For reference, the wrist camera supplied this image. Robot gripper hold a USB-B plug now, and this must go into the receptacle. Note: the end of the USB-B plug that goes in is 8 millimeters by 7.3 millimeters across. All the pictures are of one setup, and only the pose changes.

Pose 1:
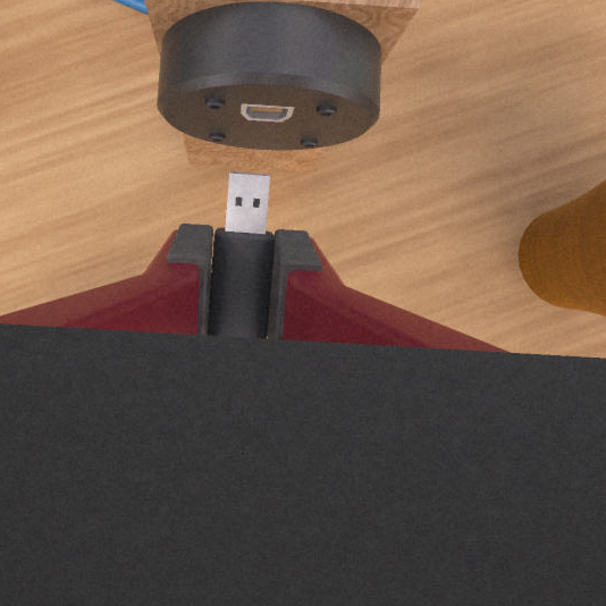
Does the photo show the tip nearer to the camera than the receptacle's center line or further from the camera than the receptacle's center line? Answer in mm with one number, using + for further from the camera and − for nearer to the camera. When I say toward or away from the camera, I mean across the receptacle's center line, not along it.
-0.1

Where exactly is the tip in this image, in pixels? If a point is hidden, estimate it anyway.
(249, 173)

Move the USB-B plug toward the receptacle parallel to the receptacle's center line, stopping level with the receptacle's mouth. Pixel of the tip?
(252, 112)

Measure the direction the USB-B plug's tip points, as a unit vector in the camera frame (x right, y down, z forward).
[0.08, -0.99, -0.12]

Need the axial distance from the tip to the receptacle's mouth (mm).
12.7 mm

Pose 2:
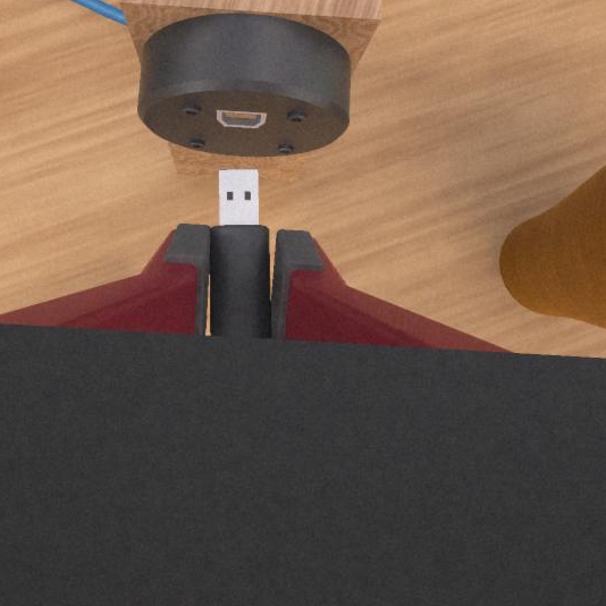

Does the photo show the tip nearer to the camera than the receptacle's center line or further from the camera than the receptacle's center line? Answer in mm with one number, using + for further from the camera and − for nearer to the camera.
0.0

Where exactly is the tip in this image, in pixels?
(238, 172)

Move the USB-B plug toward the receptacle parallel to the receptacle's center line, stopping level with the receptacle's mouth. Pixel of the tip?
(241, 119)

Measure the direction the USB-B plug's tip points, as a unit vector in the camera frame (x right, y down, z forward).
[-0.02, -0.99, 0.13]

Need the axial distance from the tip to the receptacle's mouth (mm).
11.8 mm

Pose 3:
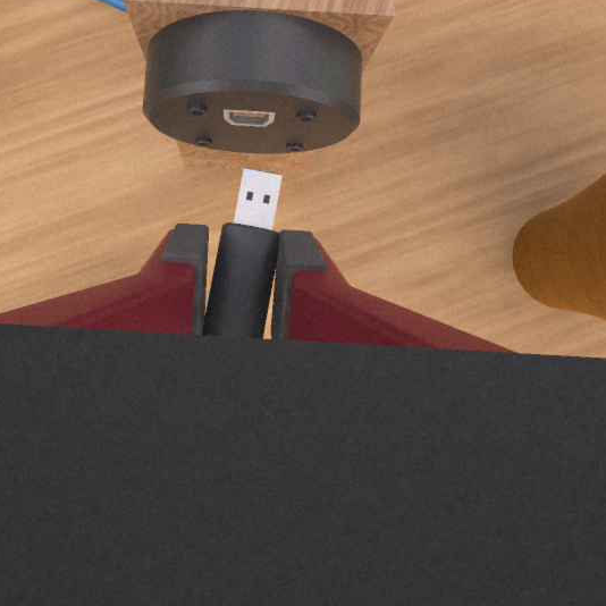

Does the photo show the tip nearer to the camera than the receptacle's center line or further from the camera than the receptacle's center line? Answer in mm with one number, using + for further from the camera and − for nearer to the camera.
+2.6

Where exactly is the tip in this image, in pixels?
(262, 174)

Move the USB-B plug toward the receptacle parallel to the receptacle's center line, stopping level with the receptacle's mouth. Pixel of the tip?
(264, 123)

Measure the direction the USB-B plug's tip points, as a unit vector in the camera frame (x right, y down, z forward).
[0.18, -0.98, 0.12]

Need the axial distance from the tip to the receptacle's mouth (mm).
11.2 mm

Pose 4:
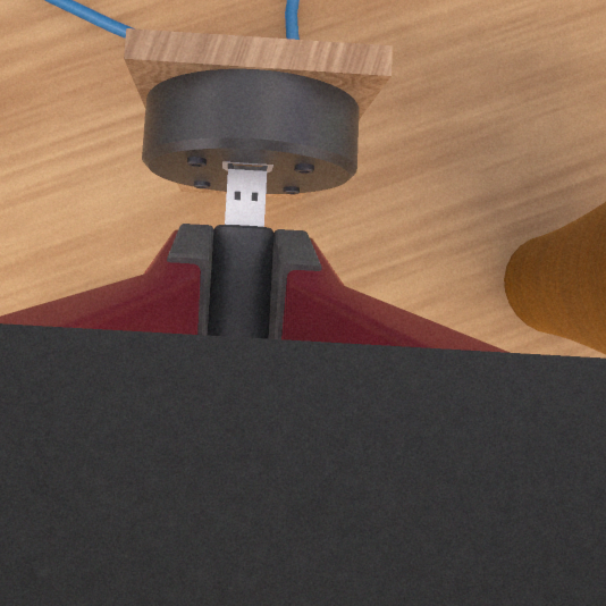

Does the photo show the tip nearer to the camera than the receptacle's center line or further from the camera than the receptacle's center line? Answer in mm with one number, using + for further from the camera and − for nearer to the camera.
0.0

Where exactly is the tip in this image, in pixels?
(247, 172)

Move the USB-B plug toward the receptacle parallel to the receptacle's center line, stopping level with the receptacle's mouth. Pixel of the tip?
(247, 168)

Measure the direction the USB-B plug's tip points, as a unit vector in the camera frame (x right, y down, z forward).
[0.06, -0.99, 0.11]

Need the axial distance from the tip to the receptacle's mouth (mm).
0.9 mm

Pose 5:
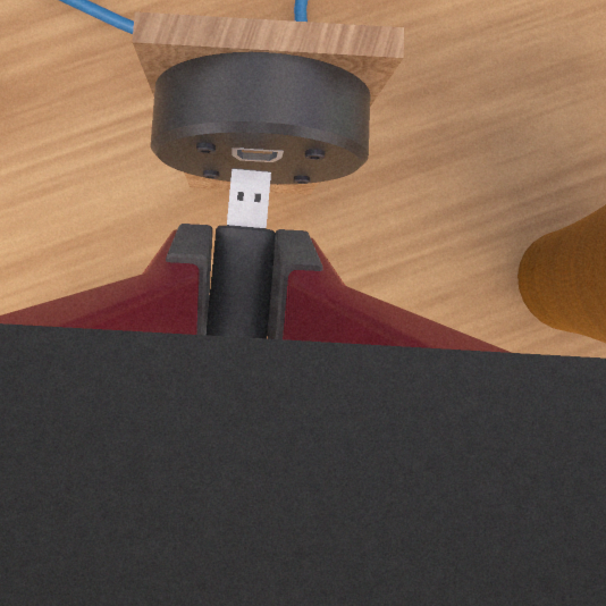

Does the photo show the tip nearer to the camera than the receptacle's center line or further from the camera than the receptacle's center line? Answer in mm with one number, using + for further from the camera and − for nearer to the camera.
+0.9

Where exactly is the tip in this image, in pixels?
(250, 172)

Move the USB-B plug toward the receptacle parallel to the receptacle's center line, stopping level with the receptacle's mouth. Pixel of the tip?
(251, 156)

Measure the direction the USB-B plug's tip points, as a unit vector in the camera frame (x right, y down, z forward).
[0.09, -0.99, 0.08]

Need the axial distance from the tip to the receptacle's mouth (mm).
3.5 mm

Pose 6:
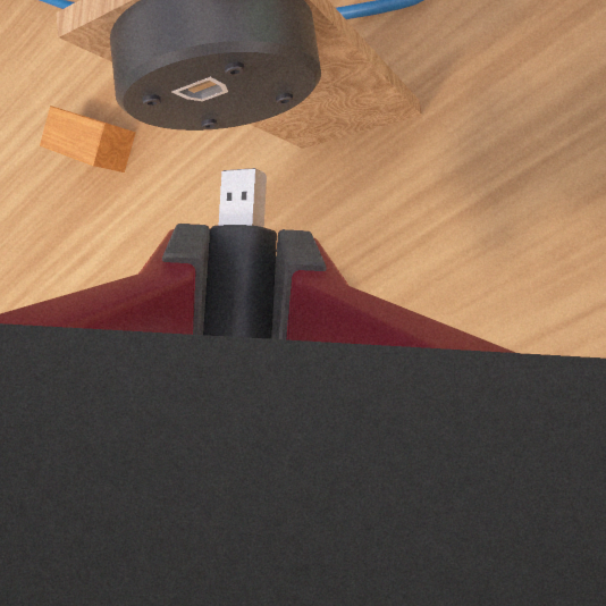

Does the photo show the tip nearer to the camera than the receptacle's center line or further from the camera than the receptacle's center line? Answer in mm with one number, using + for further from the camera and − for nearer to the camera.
-3.2

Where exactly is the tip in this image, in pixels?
(247, 172)

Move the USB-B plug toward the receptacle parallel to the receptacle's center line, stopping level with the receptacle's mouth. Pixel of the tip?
(234, 80)

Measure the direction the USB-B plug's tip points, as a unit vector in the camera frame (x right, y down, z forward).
[0.06, -0.99, 0.11]

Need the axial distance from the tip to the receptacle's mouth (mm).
20.7 mm
